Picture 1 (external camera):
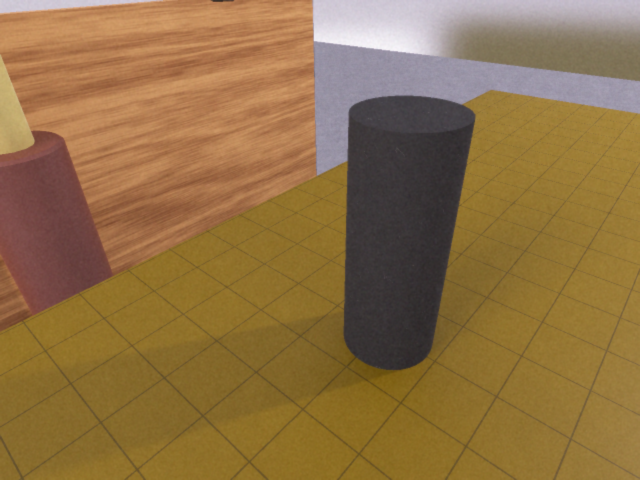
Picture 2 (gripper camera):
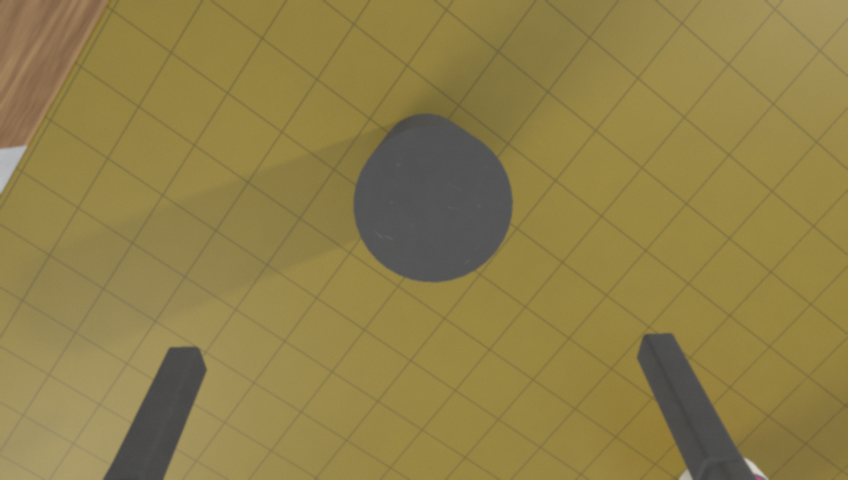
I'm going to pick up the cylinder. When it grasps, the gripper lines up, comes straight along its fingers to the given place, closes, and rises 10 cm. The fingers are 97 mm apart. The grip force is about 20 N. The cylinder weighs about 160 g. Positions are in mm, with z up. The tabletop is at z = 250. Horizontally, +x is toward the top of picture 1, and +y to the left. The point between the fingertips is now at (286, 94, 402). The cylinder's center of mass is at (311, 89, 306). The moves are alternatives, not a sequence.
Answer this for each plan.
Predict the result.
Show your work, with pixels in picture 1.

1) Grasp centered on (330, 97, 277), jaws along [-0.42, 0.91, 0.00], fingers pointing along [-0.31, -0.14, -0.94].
Open fingertips: (280, 296) and (446, 245)
Their height above the table: 27 mm
Way in: clear.
The fingers overlap it by 11 mm from their tips.
They meet a corner or a slope.
That's too steep for friction to hold.
Answer: It slips out as the fingers close.

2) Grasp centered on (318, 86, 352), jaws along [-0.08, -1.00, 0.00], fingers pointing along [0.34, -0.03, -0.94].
Open fingertips: (287, 133) and (539, 136)
Their height above the table: 102 mm
Way in: clear.
The fingers overlap it by 13 mm from their tips.
Width at the pads: 43 mm
Once gripped, the pads press on it head-on.
Weight: about 160 g
Center of mass: (397, 242)
The pads can hold that.
Answer: It's held firmly, and lifts cleanly.

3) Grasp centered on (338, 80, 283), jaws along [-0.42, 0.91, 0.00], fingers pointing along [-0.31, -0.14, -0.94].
Open fingertips: (316, 275) and (474, 227)
Their height above the table: 33 mm
Way in: clear.
The fingers overlap it by 10 mm from their tips.
They only catch its edge, so the first finger pushes it aside.
Answer: A finger catches its edge, and pushes it aside.

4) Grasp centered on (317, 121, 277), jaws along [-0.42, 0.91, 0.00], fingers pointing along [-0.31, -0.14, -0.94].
Open fingertips: (223, 316) and (405, 259)
Their height above the table: 27 mm
Way in: clear.
The fingers overlap it by 15 mm from their tips.
They only catch its edge, so the first finger pushes it aside.
Answer: A finger catches its edge, and pushes it aside.

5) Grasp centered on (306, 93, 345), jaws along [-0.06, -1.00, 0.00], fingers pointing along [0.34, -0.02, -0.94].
Open fingertips: (267, 162) and (528, 164)
Their height above the table: 95 mm
Way in: clear.
The fingers overlap it by 20 mm from their tips.
Width at the pads: 43 mm
Once gripped, the pads press on it about 5° from head-on.
Weight: about 160 g
Center of mass: (397, 242)
The pads can hold that.
Answer: It's held firmly, and lifts cleanly.
